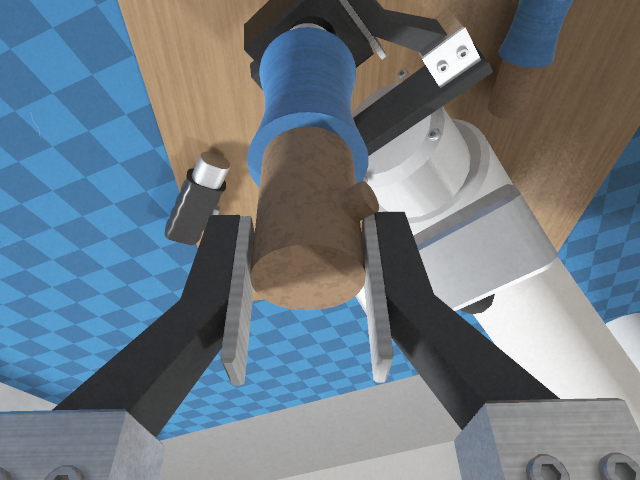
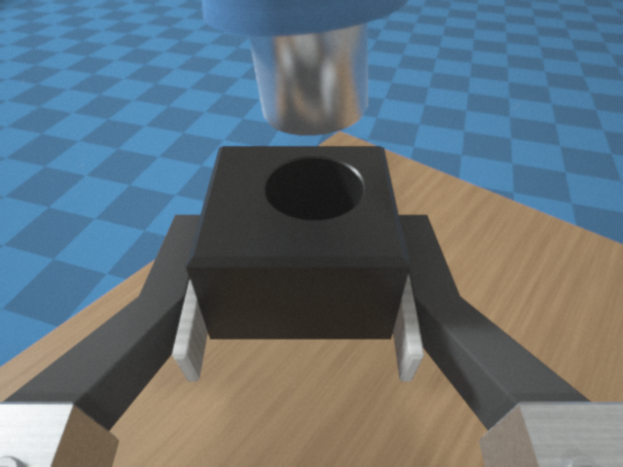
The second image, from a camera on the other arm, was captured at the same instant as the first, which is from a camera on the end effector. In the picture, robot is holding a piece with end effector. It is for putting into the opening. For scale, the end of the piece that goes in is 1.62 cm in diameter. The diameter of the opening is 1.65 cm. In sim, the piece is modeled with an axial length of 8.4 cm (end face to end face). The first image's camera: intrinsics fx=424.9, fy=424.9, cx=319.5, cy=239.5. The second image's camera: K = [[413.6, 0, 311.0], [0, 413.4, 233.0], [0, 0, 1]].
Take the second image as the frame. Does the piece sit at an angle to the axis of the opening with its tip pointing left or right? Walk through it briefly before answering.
Tip at [315, 110]
10 mm back along its center line: [309, 43]
If it were straight, that would be at [316, 44]
The difference has a component of 6.7 px left
At about 7.18 px/mm, that's 6.7 / 7.18 = 0.9 mm
Its rear end leans asin(0.9 / 10) = 5° that way, so its tip points right
Final answer: Right
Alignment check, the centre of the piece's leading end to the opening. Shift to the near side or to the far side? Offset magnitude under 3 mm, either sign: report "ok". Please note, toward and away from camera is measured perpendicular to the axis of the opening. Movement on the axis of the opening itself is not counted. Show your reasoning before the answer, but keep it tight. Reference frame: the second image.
The second image: tip at [315, 110], opening at [314, 185]
The first image: tip at [308, 49], opening at [312, 44]
Let g be the gap along the axis, d the offset away from the second image's camera, and s the offset to the right in the second image
s ≈ 0.1 mm
In the second image it looks 11.6 mm out along the axis: 0.78 g + 0.63 d = 11.6
In the first image it looks 1.2 mm out along the axis: 0.42 g - 0.82 d - 0.39 s = 1.2
Solving: g = 11.4 mm, d = 4.3 mm
Final answer: Near side
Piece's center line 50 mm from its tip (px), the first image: [308, 156]
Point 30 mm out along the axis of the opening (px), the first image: [323, 92]
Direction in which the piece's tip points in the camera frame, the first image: [-0.02, -0.77, 0.64]
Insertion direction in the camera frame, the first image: [-0.12, -0.75, 0.65]
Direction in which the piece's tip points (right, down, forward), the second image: [0.09, 0.73, 0.68]
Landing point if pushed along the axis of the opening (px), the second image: [315, 170]
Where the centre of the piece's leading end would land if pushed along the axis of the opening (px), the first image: [304, 33]
